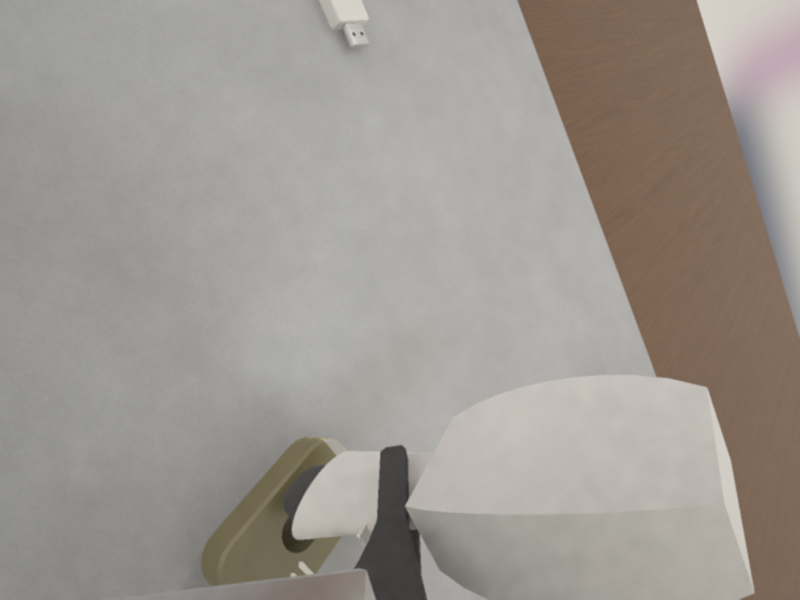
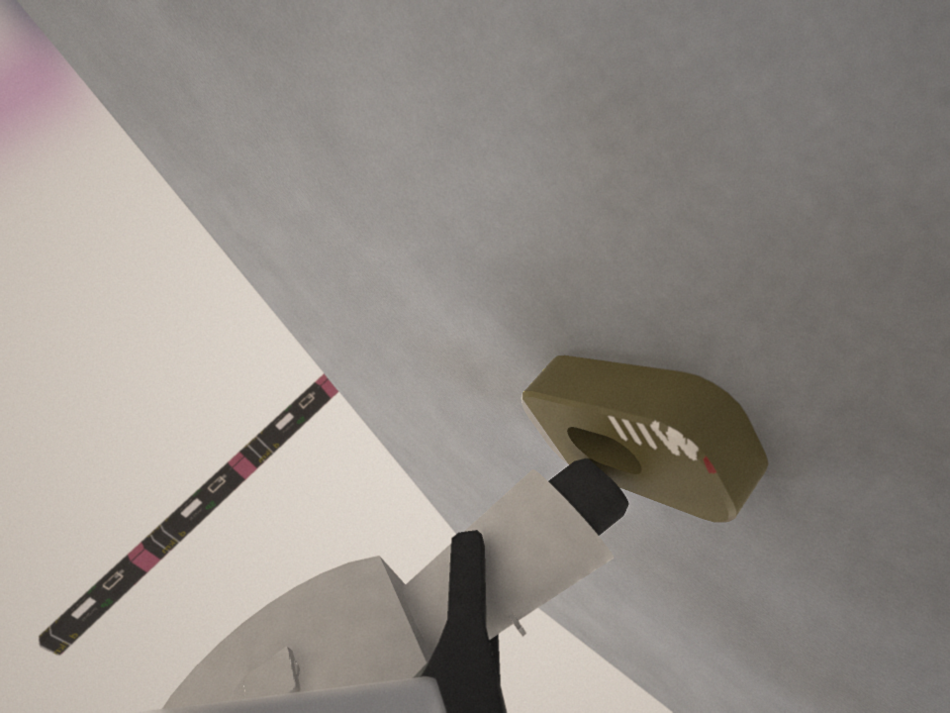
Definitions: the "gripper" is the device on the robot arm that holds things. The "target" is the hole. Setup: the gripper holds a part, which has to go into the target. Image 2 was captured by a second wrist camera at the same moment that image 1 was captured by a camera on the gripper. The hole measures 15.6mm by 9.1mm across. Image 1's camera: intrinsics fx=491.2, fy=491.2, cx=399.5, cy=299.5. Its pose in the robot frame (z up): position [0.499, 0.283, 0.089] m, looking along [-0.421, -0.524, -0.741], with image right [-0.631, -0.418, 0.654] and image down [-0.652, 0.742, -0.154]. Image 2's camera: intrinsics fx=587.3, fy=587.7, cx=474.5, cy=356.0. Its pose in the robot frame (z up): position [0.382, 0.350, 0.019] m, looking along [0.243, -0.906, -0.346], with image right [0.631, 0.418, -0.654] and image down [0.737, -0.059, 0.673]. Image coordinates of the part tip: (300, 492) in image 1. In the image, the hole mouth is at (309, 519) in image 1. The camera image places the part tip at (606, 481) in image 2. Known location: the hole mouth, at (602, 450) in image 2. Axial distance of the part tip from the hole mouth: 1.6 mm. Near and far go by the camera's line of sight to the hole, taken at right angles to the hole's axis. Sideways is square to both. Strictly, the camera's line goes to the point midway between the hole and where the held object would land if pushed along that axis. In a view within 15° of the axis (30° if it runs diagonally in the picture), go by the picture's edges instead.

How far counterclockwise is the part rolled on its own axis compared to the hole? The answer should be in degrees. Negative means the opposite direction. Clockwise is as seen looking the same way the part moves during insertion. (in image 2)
-8

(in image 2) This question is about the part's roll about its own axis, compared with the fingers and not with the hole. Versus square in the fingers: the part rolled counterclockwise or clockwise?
Clockwise

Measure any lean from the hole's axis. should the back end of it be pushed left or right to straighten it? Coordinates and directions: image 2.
right

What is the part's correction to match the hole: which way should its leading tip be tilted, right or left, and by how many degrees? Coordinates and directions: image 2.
Left, 13 degrees

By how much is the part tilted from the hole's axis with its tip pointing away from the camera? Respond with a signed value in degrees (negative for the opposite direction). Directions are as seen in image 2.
-7

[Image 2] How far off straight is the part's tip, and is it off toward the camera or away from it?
7°, toward the camera

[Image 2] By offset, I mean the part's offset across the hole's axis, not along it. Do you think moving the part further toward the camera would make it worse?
No

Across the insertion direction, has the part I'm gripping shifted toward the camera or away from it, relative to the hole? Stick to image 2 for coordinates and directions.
It has shifted away from the camera.
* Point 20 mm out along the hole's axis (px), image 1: (359, 536)
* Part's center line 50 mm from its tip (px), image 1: (500, 485)
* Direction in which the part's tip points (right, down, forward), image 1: [-0.81, 0.24, 0.54]
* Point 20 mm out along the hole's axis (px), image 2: (527, 544)
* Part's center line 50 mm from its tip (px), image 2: (365, 669)
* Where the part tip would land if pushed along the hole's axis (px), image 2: (611, 474)
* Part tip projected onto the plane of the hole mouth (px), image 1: (297, 491)

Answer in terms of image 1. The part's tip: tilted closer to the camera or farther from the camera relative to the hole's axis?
Closer

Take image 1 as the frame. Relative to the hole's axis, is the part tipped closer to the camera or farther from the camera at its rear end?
Farther
